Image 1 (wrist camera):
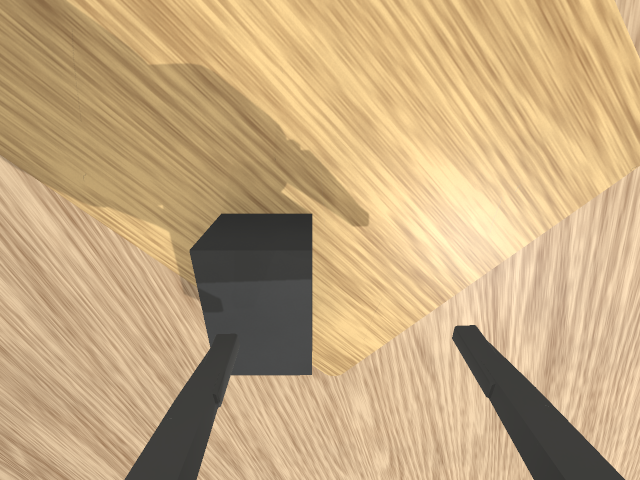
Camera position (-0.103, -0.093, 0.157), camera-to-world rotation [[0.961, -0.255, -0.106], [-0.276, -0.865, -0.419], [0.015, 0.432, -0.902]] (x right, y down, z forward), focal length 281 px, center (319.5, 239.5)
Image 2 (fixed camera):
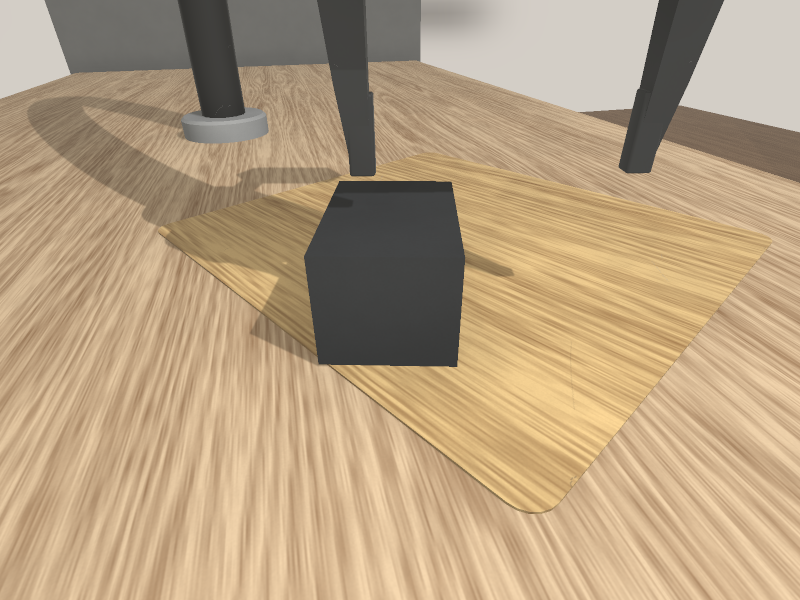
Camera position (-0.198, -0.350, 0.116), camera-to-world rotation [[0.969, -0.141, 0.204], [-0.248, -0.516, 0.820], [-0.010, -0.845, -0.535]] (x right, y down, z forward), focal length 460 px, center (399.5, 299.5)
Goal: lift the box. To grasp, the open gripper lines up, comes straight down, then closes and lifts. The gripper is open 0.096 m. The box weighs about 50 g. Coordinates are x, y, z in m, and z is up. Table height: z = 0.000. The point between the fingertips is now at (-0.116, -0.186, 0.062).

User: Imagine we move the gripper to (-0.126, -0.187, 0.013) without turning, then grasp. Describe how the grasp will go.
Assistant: A finger hits the box on the way in.
